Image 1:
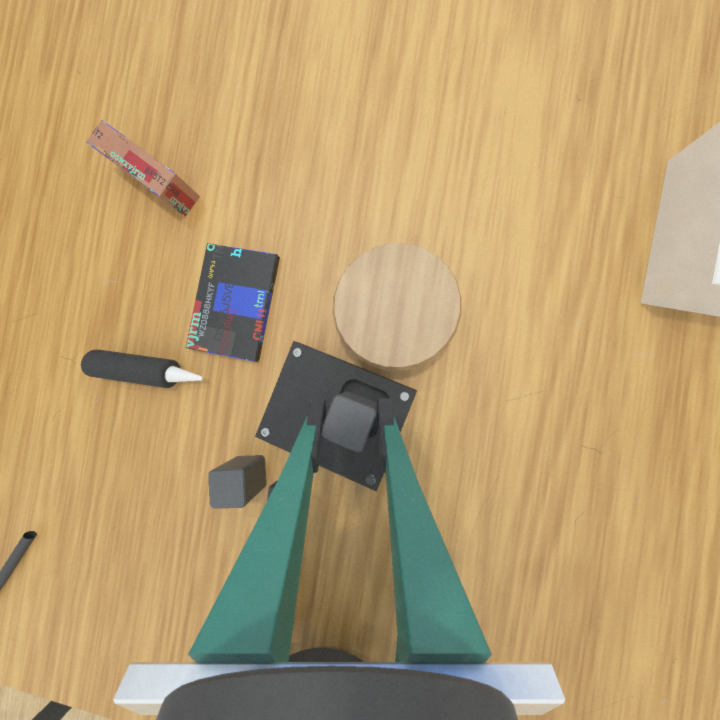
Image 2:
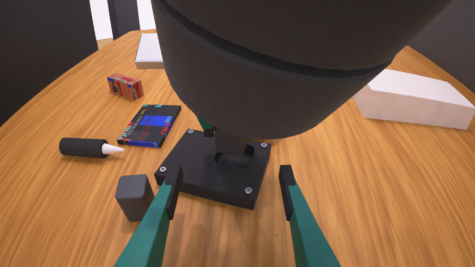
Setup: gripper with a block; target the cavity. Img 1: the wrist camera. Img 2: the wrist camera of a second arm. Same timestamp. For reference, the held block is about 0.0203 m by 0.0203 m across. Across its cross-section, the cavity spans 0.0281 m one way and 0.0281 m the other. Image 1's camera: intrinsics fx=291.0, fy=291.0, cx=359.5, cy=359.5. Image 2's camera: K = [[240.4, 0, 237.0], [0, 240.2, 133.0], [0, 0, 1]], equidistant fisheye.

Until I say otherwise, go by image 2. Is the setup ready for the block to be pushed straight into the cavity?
Yes. It's lined up and straight, so guide it straight in.

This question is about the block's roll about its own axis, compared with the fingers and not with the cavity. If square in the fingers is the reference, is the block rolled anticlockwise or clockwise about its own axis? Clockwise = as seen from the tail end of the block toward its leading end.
Clockwise

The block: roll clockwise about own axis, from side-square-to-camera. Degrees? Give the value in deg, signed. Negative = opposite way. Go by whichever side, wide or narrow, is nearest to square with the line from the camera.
17
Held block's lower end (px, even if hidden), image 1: (355, 414)
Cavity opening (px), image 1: (360, 408)
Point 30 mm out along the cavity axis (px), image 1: (354, 416)
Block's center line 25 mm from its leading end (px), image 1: (348, 423)
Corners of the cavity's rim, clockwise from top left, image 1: (346, 375), (393, 394), (374, 441), (328, 421)
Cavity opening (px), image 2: (234, 153)
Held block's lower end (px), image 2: (232, 146)
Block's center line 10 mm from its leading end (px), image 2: (232, 135)
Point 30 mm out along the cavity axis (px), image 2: (234, 122)
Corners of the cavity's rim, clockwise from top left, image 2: (223, 139), (256, 146), (247, 169), (211, 162)
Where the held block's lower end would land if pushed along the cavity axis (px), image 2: (232, 155)
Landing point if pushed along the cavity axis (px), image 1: (357, 412)

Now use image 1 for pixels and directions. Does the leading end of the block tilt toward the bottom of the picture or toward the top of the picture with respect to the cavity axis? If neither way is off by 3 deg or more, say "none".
none
